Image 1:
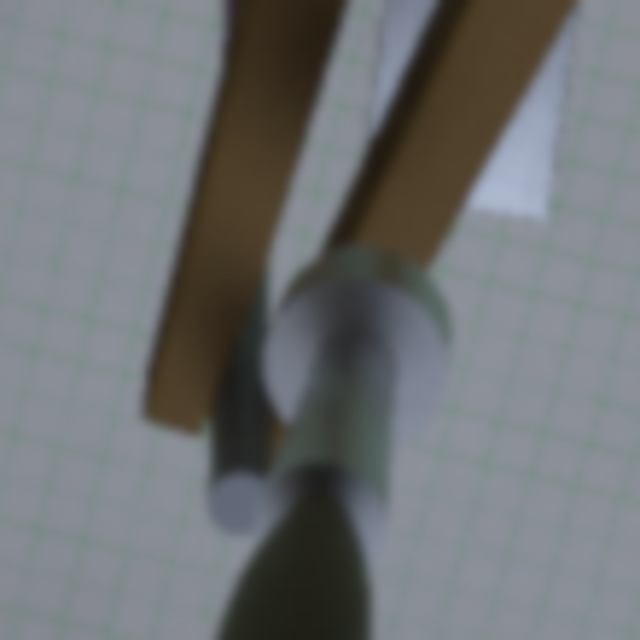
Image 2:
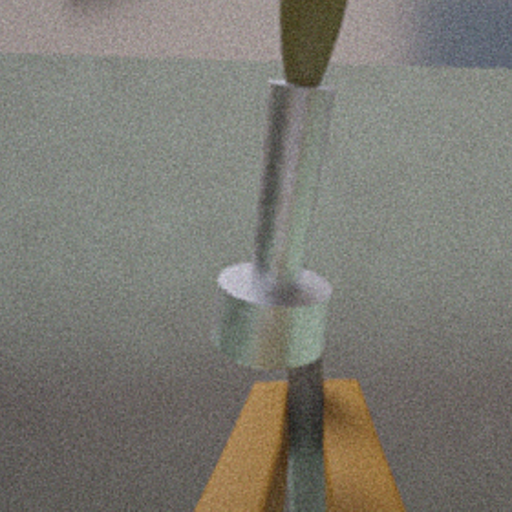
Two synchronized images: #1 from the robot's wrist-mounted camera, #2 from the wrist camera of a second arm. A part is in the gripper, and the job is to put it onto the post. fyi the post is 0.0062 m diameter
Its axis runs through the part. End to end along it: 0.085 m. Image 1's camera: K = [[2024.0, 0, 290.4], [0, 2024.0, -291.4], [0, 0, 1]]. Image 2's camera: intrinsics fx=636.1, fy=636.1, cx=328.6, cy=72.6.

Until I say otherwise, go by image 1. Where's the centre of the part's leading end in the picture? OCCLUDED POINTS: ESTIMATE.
(364, 330)
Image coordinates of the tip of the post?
(241, 504)
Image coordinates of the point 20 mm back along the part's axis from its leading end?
(342, 429)
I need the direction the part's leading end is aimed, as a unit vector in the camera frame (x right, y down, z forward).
[0.12, -0.08, 0.99]
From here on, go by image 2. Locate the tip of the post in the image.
(303, 301)
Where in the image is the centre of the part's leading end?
(267, 341)
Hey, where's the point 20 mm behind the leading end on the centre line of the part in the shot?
(286, 197)
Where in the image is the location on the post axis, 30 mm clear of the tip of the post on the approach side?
(298, 124)
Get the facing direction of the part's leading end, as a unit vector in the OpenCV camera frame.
[-0.13, 0.99, 0.04]
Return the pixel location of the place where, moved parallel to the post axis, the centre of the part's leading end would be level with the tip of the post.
(268, 357)
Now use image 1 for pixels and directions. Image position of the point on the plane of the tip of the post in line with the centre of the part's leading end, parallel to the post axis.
(362, 318)
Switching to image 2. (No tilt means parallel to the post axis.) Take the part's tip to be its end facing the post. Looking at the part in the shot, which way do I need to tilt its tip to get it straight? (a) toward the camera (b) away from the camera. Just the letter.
a
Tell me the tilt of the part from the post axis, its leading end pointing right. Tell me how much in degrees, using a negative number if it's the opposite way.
-9
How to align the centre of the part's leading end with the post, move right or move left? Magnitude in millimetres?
6 mm right
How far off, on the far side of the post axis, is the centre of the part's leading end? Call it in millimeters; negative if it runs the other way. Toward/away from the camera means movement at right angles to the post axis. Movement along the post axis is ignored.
-20
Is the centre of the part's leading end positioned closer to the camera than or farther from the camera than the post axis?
Closer
